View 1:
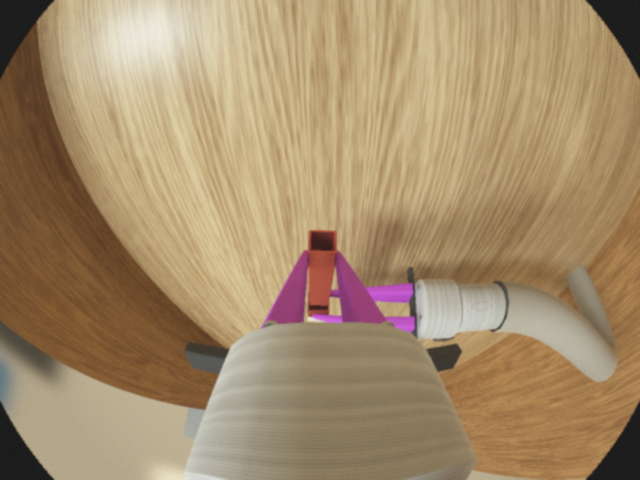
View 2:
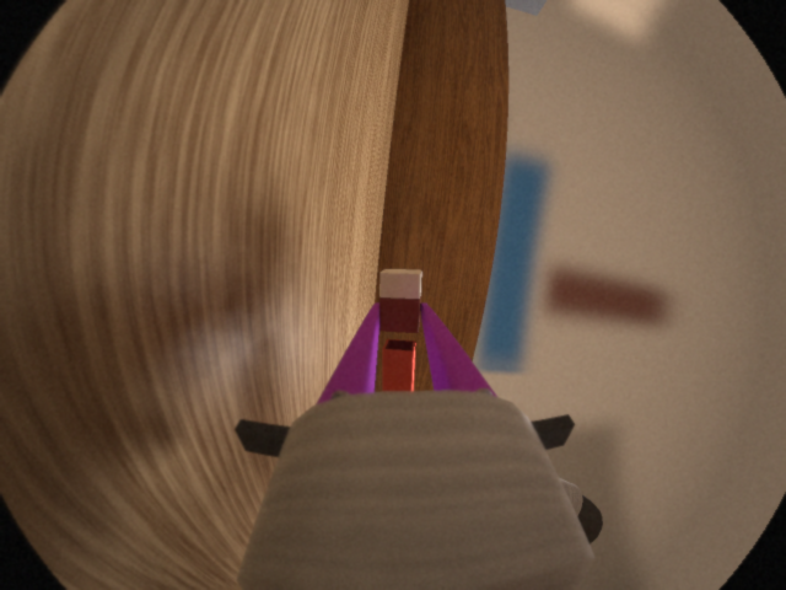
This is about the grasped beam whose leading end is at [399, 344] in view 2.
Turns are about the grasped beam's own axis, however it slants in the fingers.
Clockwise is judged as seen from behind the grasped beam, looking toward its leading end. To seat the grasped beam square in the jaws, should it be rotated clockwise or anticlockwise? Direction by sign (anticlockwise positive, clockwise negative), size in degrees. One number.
0.0
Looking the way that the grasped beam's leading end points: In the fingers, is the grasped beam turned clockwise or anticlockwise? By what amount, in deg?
0.0 deg
